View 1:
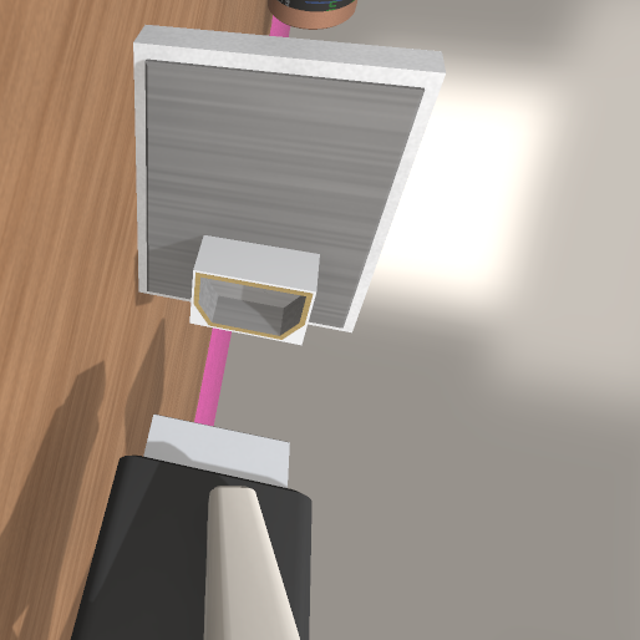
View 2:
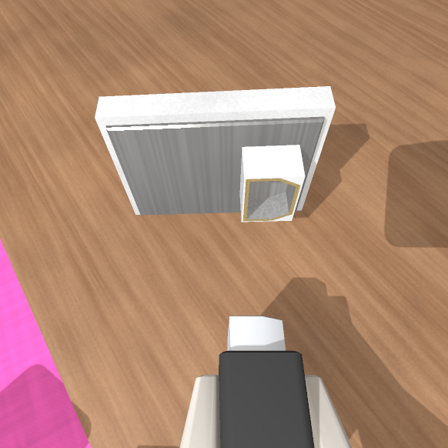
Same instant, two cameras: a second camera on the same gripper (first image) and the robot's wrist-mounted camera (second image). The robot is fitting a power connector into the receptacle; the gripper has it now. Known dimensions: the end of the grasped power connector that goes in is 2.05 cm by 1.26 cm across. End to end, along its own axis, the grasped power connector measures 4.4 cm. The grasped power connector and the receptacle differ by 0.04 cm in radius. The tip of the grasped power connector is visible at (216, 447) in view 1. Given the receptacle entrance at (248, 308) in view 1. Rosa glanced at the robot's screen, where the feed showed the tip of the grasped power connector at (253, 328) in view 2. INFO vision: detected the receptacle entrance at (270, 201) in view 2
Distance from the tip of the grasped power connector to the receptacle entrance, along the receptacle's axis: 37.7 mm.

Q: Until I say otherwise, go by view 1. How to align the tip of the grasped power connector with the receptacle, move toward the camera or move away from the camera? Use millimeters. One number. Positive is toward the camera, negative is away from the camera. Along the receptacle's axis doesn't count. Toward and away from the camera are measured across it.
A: -7.5
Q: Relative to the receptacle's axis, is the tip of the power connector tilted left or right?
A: left
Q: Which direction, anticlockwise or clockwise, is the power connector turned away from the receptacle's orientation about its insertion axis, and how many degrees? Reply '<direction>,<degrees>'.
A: clockwise,2
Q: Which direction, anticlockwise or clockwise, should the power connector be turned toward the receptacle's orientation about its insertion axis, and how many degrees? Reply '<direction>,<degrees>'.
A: anticlockwise,2
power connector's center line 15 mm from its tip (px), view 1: (202, 543)
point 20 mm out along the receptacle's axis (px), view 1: (233, 385)
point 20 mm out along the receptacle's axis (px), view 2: (276, 262)
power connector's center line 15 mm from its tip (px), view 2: (257, 393)
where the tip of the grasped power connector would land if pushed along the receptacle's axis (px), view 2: (245, 203)
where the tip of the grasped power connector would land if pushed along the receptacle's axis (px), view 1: (249, 282)
